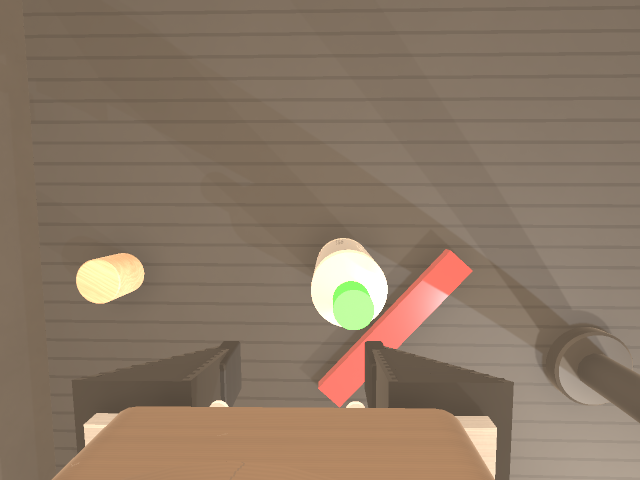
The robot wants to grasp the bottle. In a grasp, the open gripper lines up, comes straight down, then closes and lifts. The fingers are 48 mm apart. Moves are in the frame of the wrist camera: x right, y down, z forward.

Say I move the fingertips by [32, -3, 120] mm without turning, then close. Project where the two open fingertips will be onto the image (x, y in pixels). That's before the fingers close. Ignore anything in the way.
[321, 303] and [387, 303]

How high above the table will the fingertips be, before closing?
171 mm

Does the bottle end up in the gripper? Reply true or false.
true
